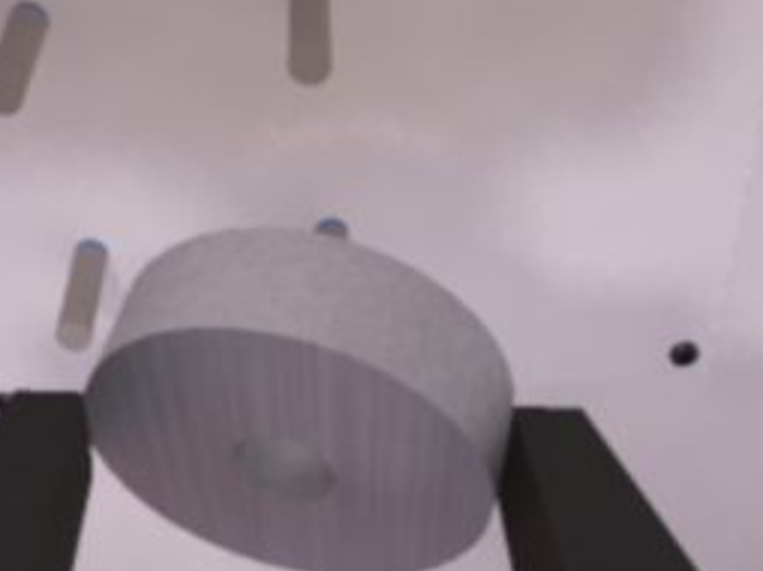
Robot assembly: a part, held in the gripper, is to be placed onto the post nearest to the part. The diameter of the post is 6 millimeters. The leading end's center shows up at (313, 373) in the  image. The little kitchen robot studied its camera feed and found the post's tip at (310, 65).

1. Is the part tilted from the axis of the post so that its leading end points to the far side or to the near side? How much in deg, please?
11° to the near side
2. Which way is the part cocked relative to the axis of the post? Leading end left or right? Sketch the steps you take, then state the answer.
Leading end at (313, 373)
10 mm back along its center line: (287, 453)
If it were straight, that would be at (314, 442)
The difference has a component of 27.0 px left
At about 10.55 px/mm, that's 27.0 / 10.55 = 2.6 mm
Its rear end leans asin(2.6 / 10) = 15° that way, so its leading end points right
Final answer: right
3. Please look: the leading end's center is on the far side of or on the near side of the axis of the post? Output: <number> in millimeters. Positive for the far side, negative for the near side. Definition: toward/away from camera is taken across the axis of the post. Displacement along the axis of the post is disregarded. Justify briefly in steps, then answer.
Leading end at (313, 373), post at (310, 65)
Gap along the axis ≈ 58.6 mm
Pushed straight on, it lands at (311, 88)
Its miss has a component of 23.5 px to the far side
Scale that way ≈ 7.0 px/mm
Offset = 23.5 / 7.0 = 3.4 mm
Final answer: +3.4
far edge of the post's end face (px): (310, 86)
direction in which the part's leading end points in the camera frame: [0.27, -0.81, 0.52]
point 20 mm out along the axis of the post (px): (310, 143)
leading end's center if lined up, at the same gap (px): (311, 346)
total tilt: 19°
